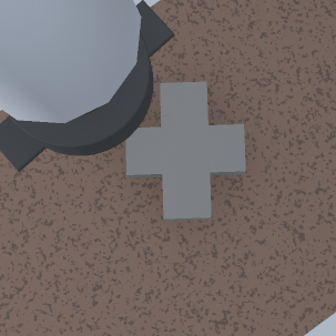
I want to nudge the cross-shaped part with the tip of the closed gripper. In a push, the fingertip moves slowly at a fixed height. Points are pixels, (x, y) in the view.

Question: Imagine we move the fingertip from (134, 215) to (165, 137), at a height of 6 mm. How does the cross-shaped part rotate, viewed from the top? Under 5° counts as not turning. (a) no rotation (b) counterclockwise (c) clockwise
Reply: c
